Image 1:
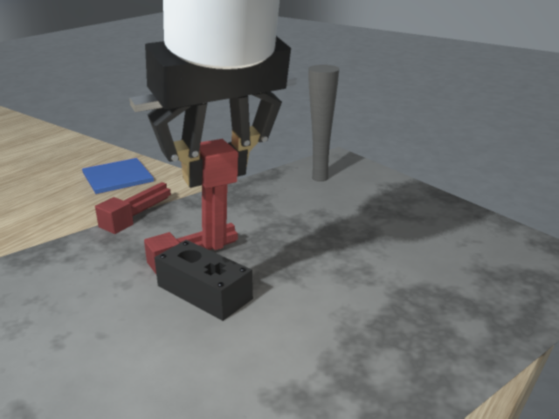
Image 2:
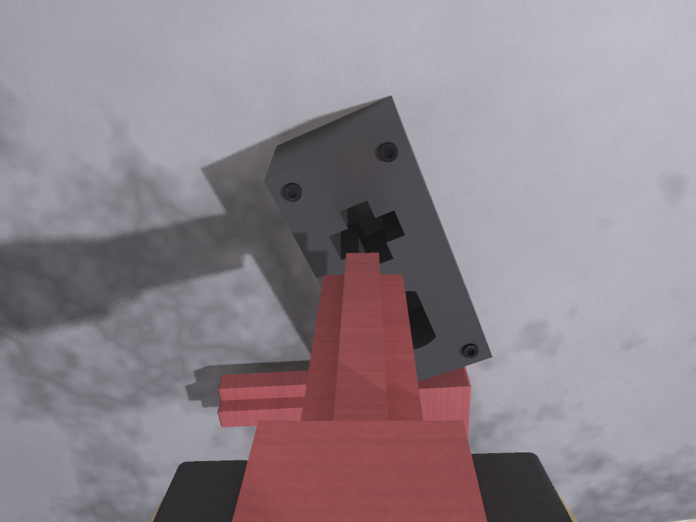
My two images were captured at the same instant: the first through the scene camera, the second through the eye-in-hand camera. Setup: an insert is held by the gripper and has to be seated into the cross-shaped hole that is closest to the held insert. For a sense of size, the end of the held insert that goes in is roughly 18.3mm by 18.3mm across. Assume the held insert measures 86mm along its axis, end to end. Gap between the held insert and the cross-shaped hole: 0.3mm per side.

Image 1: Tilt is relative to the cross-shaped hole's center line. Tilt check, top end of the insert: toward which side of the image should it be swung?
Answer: Left

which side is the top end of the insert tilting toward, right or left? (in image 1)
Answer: right

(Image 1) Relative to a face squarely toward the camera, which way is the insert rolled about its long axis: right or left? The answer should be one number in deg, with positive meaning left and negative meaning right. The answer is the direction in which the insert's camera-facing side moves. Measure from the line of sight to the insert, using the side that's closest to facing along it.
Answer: -24

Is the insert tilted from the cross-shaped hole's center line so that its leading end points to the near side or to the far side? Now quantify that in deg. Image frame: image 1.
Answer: 3° to the far side

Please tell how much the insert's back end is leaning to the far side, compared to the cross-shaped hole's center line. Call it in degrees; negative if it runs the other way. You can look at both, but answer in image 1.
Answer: -3

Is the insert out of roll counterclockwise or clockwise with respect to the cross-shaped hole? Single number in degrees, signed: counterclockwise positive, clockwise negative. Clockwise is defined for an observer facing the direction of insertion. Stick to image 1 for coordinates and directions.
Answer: -22

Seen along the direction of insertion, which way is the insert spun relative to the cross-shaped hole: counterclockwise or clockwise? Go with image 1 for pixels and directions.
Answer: It's spun clockwise.

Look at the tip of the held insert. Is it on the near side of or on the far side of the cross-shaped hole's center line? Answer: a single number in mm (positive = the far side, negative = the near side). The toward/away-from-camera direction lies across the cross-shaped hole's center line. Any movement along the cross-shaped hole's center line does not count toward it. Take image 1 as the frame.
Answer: 3

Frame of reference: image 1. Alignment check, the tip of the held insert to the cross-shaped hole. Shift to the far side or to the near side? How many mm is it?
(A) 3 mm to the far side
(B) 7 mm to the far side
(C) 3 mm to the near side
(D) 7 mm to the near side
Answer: C

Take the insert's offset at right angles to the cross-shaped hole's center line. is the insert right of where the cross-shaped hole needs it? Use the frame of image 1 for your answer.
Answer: yes

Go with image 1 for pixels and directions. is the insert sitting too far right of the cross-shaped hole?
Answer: yes

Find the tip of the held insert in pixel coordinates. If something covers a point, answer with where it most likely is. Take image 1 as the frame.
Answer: [214, 243]

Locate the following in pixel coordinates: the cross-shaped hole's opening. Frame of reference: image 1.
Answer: [215, 268]

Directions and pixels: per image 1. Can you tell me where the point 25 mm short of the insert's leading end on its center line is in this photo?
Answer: [214, 217]

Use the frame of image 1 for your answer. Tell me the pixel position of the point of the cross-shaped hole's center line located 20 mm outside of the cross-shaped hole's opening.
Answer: [213, 248]

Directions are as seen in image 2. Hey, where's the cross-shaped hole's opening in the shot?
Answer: [367, 235]

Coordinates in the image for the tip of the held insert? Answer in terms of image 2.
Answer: [363, 287]

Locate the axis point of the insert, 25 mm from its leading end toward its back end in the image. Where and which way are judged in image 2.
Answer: [362, 347]

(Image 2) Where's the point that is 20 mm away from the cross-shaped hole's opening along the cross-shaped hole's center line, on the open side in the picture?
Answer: [370, 272]

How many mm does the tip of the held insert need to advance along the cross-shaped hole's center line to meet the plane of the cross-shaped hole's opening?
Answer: 23 mm

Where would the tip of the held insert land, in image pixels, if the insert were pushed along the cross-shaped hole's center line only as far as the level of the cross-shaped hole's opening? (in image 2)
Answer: [360, 243]

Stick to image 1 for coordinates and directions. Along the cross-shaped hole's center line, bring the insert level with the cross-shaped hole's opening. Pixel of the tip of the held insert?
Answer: [215, 267]

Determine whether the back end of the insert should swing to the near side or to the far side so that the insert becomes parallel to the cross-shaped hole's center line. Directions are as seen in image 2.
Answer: Far side

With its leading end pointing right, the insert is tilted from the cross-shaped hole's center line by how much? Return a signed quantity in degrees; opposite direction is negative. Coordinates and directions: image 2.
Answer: 2

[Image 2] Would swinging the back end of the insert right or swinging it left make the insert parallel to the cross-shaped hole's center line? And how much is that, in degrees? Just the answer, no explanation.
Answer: 2° right

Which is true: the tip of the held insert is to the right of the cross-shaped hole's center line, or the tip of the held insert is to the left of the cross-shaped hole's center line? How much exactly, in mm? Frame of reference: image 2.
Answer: 2 mm left
